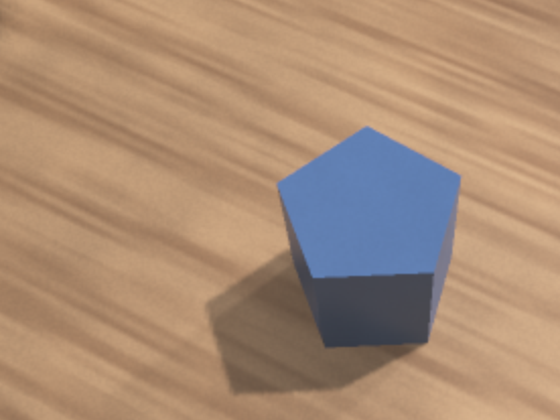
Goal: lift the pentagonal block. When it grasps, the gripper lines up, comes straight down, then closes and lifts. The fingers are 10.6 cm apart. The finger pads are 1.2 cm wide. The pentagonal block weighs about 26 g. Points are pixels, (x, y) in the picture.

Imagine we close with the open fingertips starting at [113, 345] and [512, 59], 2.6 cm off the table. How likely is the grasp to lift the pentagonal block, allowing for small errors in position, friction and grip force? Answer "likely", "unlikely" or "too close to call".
likely
